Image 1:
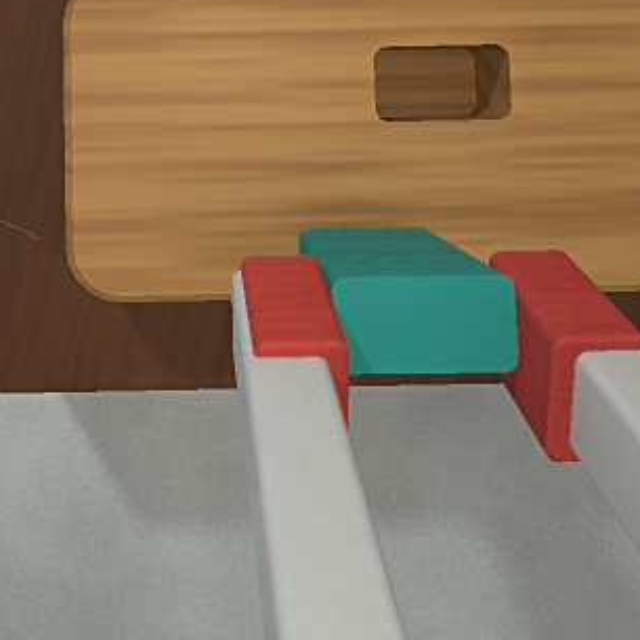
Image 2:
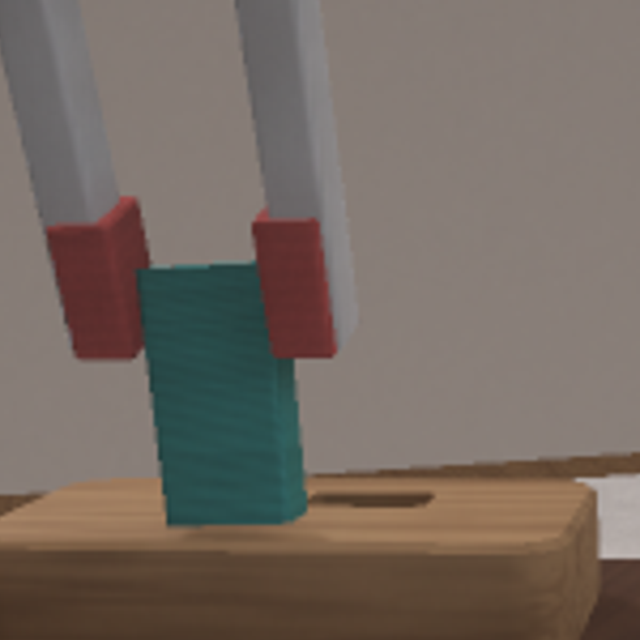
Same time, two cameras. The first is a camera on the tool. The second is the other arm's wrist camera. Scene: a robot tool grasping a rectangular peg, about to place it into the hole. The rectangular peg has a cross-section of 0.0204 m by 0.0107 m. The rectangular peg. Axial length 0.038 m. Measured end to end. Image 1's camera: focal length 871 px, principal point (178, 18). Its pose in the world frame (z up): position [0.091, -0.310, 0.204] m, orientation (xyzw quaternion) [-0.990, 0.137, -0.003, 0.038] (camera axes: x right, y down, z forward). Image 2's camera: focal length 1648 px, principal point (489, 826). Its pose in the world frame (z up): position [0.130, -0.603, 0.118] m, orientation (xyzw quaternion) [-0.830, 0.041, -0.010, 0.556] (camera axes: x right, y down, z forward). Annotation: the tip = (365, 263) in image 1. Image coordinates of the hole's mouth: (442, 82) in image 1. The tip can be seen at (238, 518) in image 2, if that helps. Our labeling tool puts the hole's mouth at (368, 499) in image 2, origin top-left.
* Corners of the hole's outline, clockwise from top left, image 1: (373, 47), (508, 44), (512, 119), (376, 122)
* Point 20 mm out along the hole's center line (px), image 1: (485, 82)
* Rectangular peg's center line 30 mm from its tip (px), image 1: (409, 308)
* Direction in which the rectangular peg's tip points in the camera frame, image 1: [0.04, 0.10, 0.99]
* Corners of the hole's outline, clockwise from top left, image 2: (296, 506), (315, 492), (437, 492), (423, 507)
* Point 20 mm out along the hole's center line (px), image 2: (361, 378)
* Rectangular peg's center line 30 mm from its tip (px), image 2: (215, 318)
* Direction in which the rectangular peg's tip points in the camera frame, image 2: [0.06, 0.93, 0.35]
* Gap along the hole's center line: 0.002 m
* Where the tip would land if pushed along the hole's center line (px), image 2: (239, 534)
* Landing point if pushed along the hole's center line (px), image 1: (362, 260)
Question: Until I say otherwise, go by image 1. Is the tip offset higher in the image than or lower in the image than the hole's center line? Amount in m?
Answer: Lower, 0.028 m
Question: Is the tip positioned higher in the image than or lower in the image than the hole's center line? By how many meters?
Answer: Lower, 0.028 m
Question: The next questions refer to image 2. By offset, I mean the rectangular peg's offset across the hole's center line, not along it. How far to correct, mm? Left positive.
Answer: -21 mm
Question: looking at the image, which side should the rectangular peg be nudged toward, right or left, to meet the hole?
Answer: right
